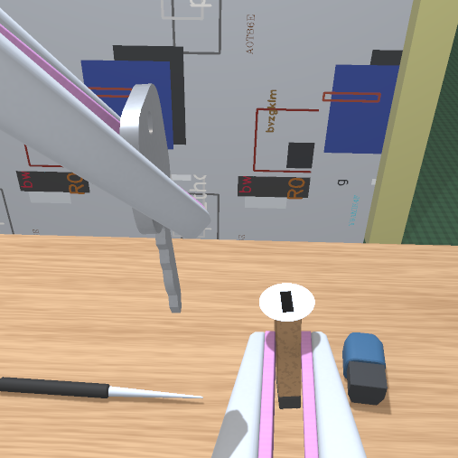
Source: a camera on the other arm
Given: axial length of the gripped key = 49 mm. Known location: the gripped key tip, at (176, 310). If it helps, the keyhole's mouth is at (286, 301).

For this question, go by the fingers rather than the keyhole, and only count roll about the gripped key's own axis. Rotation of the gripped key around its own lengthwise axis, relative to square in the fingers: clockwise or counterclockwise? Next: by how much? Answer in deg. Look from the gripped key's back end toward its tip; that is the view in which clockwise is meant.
clockwise, 28 degrees
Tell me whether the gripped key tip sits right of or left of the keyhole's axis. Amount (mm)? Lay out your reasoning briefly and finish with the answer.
Tip at (176, 310), keyhole at (286, 301)
Gap along the axis ≈ 0.1 mm
Pushed straight in, it lands at (176, 310)
Its miss has a component of 110.3 px left
Scale that way ≈ 4.54 px/mm
Offset = 110.3 / 4.54 = 24.3 mm
Final answer: left, 24.3 mm
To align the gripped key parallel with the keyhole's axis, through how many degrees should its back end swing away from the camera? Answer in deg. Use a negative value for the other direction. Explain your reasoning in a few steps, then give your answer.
Tip at (176, 310)
30 mm back along its center line: (155, 195)
If it were straight, that would be at (155, 195)
The difference has a component of 0.0 px toward the camera
At about 2.85 px/mm, that's 0.0 / 2.85 = 0.0 mm
Its back end leans asin(0.0 / 30) = 0° that way
Final answer: 0
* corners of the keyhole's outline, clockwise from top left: (279, 291), (290, 291), (294, 312), (282, 312)
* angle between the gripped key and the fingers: 36 degrees
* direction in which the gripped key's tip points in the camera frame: [0.09, 0.78, 0.62]
